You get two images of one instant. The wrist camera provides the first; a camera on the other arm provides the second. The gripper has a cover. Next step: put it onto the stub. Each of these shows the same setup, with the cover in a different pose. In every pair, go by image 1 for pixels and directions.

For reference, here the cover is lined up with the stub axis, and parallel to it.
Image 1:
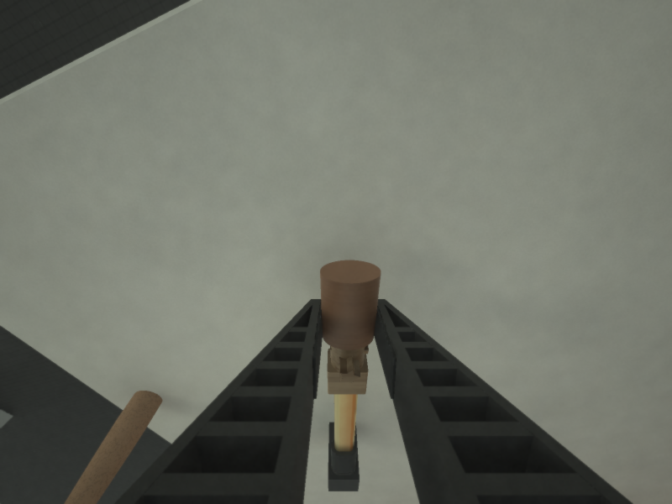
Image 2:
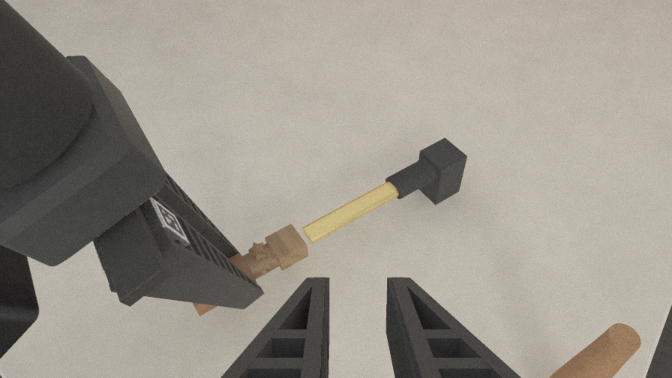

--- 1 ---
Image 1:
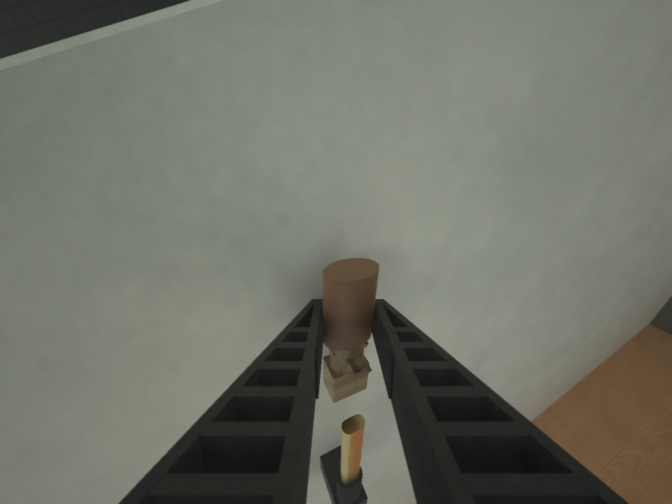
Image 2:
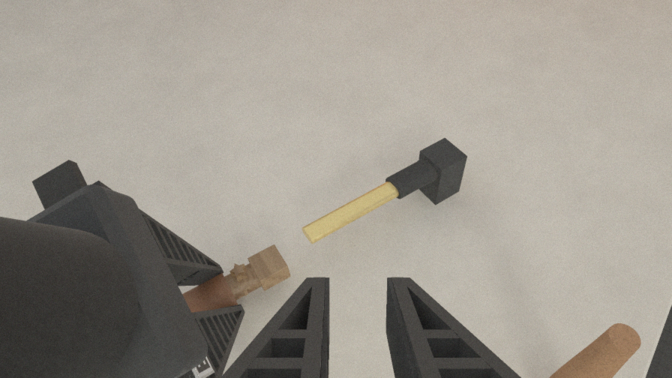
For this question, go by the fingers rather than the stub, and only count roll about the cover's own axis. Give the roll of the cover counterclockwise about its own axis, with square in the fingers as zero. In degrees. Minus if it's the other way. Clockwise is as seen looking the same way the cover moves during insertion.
25

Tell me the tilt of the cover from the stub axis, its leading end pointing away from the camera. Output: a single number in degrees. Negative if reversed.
-2

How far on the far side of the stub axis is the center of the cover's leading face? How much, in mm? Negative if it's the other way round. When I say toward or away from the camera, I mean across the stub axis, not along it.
9.6

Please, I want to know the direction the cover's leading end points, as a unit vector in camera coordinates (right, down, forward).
[-0.02, 0.88, 0.48]

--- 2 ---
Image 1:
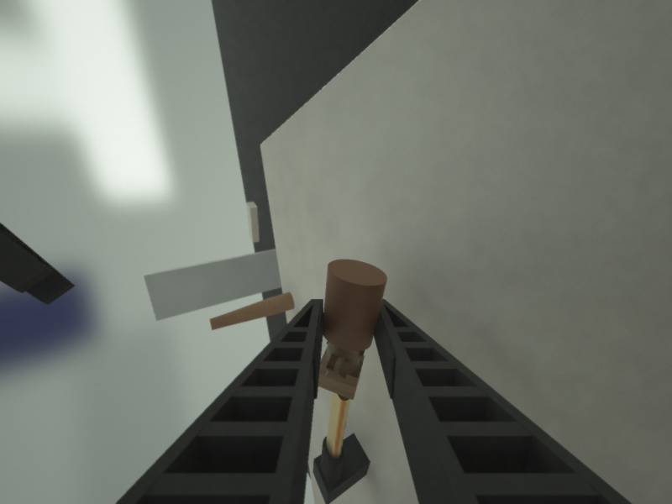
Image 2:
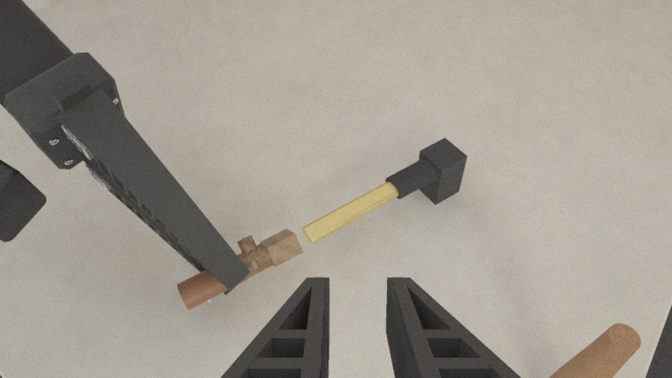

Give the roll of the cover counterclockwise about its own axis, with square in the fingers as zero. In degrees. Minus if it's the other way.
-19

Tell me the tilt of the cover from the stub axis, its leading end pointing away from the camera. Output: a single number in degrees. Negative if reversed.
1

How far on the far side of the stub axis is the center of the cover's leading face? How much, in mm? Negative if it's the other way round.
-1.6

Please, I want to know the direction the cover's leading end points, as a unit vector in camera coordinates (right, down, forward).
[-0.09, 0.86, 0.51]

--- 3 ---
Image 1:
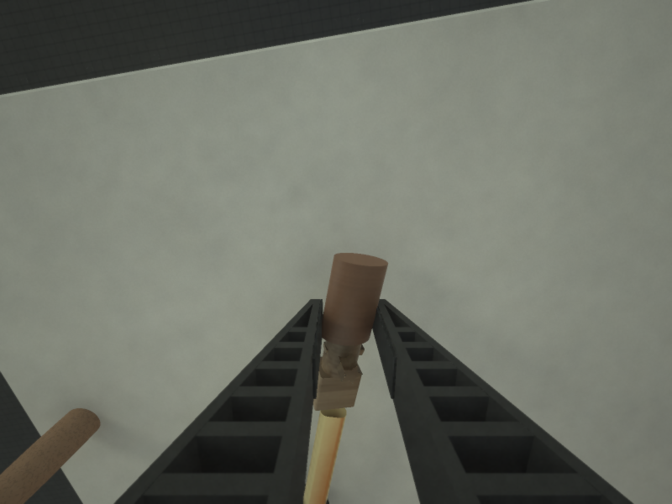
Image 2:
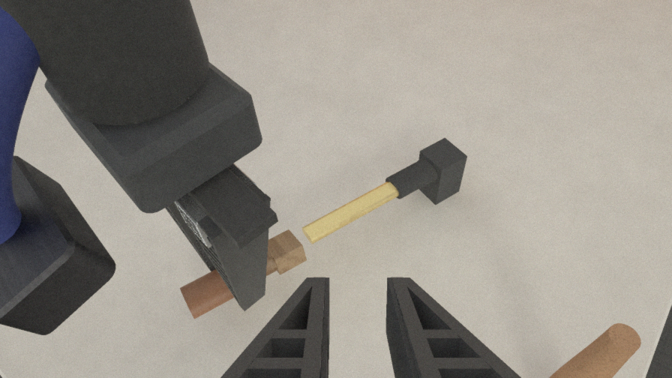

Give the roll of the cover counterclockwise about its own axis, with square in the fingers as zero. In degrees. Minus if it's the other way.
15

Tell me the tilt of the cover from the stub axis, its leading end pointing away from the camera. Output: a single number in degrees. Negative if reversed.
1

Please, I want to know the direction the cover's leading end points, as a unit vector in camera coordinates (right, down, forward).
[-0.18, 0.95, 0.27]

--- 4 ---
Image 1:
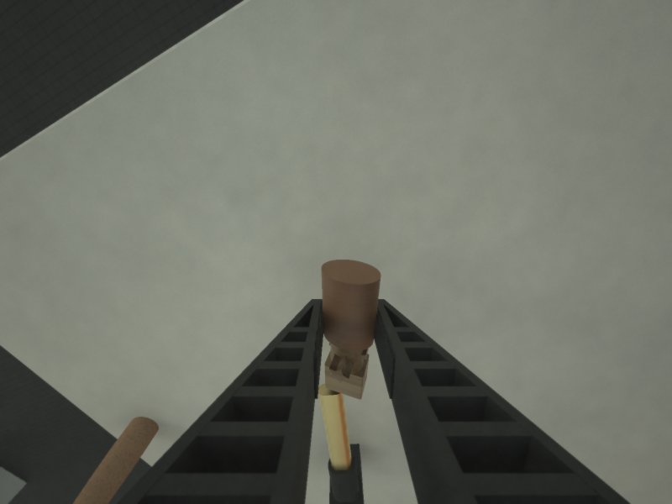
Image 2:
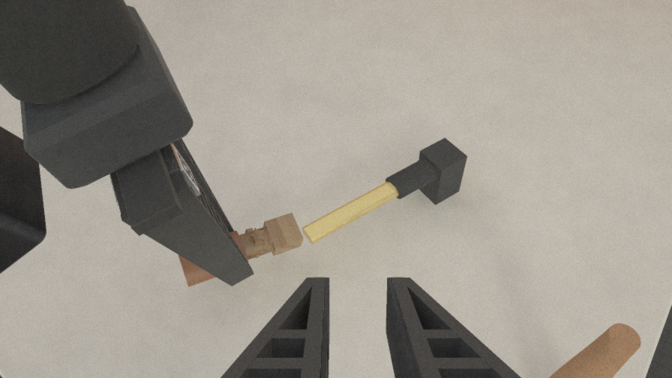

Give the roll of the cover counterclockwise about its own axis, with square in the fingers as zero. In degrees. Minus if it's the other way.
-19

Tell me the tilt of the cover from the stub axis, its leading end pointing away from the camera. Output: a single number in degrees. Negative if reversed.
9

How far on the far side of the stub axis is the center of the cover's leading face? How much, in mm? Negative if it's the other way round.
0.2

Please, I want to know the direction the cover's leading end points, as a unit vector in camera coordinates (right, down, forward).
[0.00, 0.86, 0.51]

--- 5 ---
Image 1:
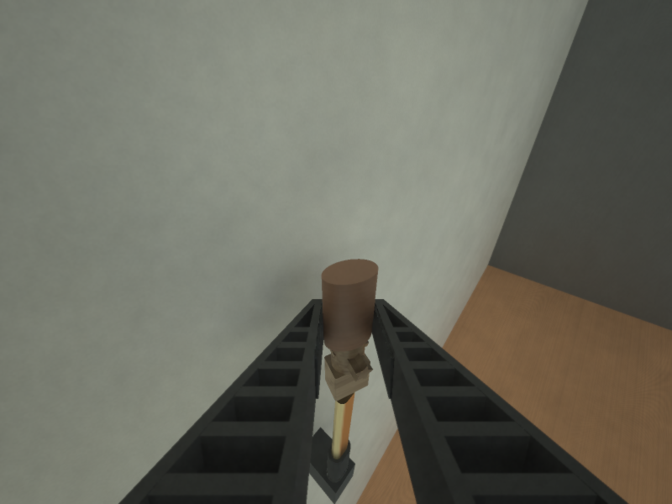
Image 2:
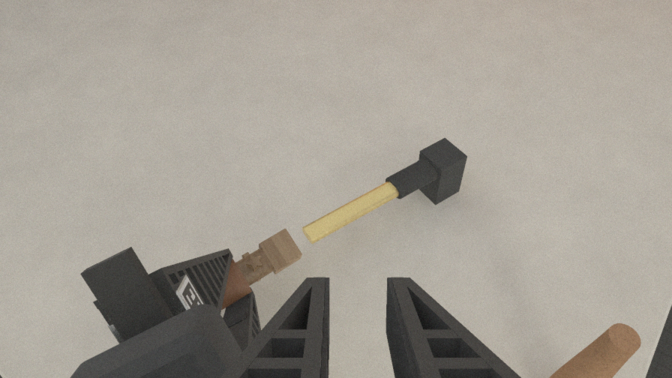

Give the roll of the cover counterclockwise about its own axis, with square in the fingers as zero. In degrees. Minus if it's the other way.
26

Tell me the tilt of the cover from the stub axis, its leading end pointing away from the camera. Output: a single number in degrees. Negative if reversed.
0

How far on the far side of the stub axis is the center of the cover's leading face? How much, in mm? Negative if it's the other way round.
0.1

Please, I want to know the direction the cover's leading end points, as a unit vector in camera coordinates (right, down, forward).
[0.00, 0.86, 0.51]
